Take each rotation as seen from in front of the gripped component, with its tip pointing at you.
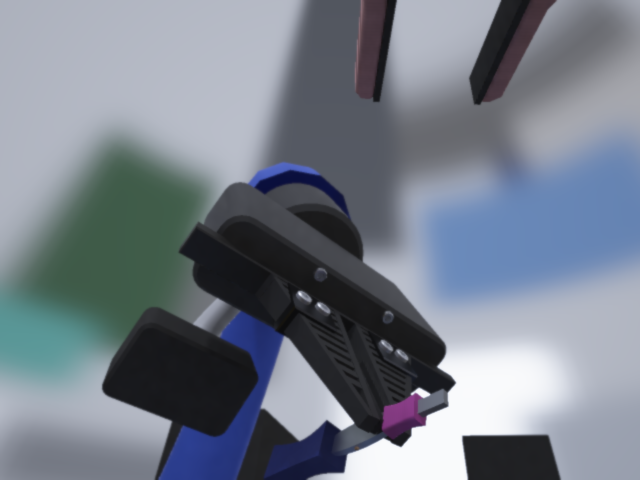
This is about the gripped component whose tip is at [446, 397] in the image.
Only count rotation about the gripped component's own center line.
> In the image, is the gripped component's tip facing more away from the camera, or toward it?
Toward
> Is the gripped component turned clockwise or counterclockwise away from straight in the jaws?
Clockwise
